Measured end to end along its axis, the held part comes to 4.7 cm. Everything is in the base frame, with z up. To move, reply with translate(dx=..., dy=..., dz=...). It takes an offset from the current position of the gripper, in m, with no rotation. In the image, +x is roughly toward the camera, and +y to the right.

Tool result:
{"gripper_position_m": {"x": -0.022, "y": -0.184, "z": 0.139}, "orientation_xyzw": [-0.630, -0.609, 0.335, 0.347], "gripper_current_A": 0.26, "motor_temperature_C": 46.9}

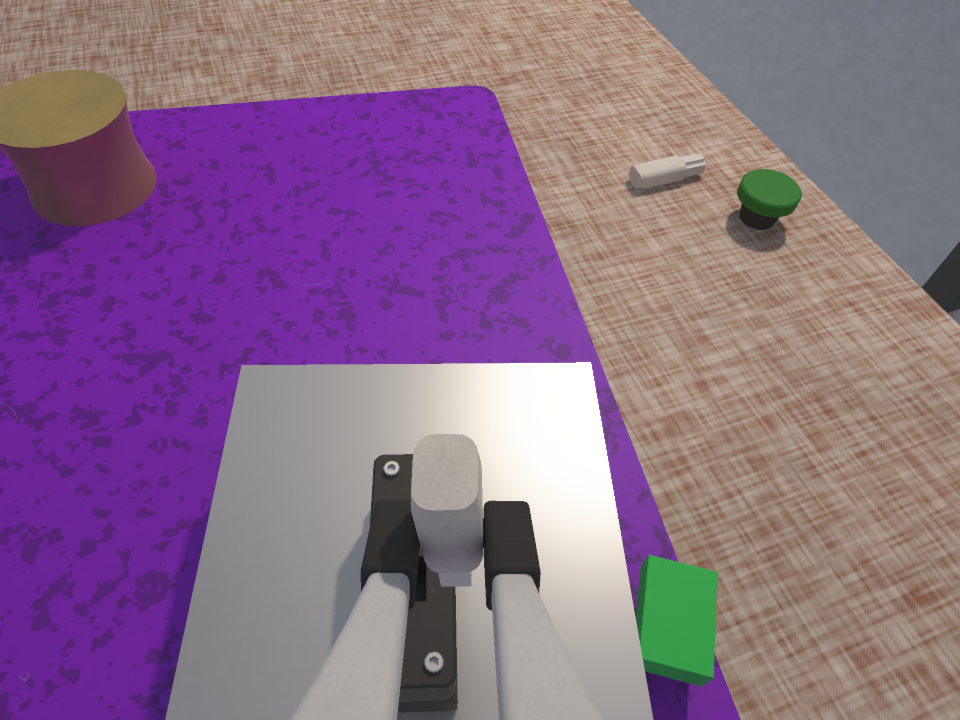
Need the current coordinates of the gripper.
{"x": -0.022, "y": -0.184, "z": 0.139}
